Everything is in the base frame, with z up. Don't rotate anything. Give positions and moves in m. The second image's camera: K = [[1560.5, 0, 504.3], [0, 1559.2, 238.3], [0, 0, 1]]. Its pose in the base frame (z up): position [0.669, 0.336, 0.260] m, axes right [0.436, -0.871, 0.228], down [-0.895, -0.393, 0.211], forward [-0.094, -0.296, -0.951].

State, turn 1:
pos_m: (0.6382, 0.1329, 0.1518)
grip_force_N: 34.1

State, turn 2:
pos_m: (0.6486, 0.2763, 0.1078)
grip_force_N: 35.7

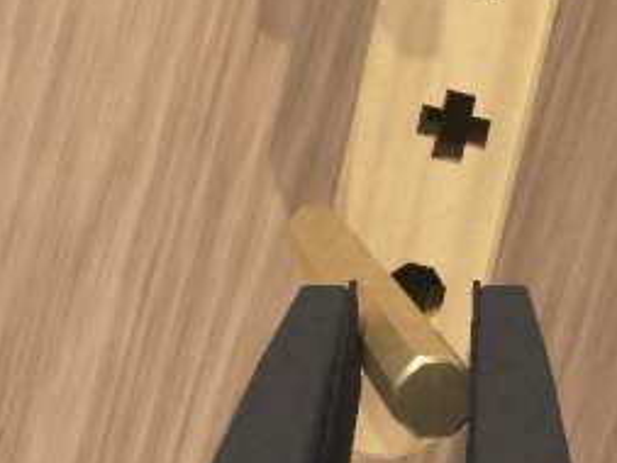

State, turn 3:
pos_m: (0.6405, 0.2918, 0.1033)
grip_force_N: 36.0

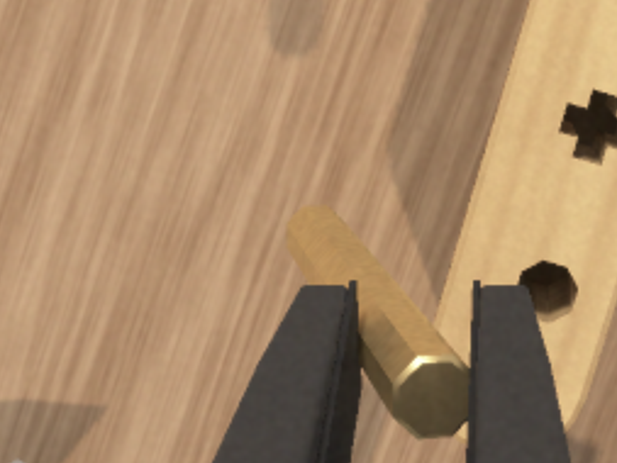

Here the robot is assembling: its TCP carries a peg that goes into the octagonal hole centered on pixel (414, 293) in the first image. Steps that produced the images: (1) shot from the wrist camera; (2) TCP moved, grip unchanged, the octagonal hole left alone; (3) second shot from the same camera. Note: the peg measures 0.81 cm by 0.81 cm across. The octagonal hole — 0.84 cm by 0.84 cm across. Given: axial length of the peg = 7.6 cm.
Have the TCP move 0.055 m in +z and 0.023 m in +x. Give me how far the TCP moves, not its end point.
(0.0230, 0.0000, 0.0550)
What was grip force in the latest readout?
36.0 N
